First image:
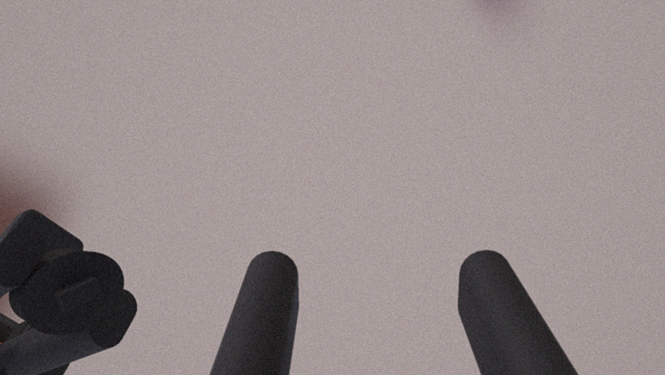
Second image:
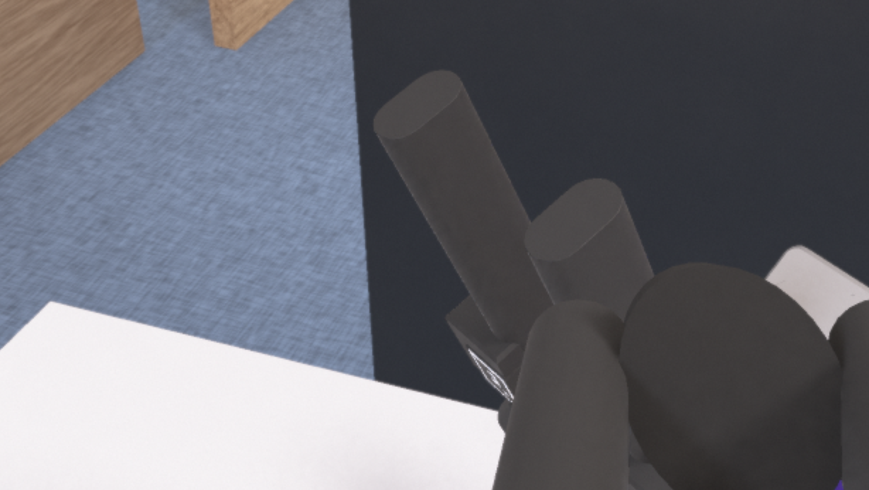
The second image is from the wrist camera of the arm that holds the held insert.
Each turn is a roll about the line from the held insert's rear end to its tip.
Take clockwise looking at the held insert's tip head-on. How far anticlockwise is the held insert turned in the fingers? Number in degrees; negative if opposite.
-31.6
